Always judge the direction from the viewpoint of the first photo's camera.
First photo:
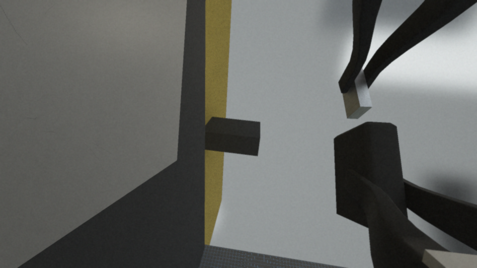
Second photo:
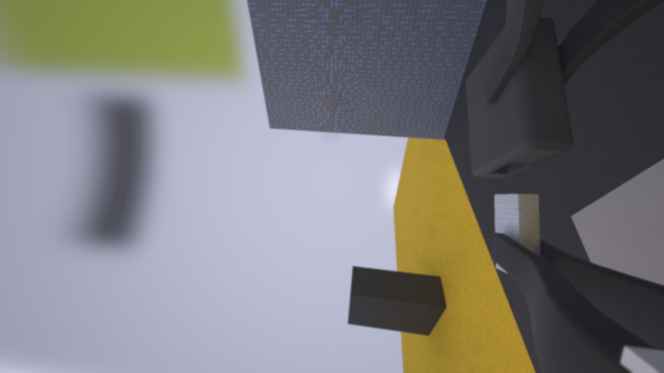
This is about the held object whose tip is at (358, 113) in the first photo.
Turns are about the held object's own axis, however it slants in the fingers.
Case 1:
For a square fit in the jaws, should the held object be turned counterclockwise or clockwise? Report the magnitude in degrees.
0°
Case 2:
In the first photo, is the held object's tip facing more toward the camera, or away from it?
Toward
